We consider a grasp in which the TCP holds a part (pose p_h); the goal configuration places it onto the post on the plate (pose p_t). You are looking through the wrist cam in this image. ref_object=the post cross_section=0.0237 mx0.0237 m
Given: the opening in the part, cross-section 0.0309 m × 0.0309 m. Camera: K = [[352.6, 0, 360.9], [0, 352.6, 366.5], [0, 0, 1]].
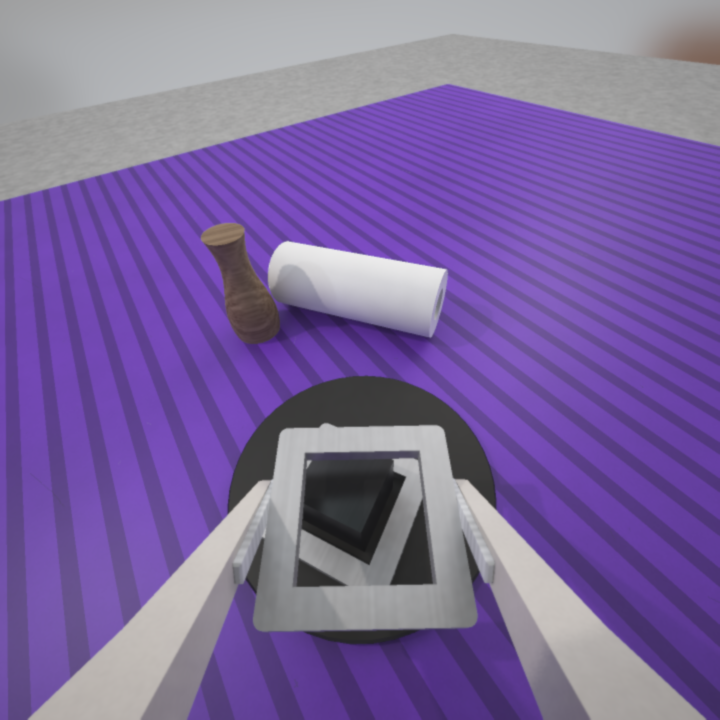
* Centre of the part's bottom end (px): (363, 517)
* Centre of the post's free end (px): (343, 477)
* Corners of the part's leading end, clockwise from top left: (283, 437), (440, 433), (473, 628), (257, 632)
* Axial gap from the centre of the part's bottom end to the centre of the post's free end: 11.8 mm
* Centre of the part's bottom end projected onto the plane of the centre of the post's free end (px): (365, 530)

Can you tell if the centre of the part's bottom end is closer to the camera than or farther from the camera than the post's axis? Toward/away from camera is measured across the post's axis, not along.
Closer

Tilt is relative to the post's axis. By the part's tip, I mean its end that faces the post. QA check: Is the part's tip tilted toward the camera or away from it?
The tip is tilted 1.9° away from the camera.

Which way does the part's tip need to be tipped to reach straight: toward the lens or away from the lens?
Toward the lens, by 1.9°.

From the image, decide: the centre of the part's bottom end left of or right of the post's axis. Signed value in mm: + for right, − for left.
3.4

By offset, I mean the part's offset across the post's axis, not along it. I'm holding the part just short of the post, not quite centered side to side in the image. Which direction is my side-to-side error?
Rightward.

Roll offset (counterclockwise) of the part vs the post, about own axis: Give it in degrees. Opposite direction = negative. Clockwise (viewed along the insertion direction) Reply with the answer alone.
26.8

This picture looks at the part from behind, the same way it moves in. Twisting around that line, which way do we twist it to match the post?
Clockwise.
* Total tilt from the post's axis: 2.7°
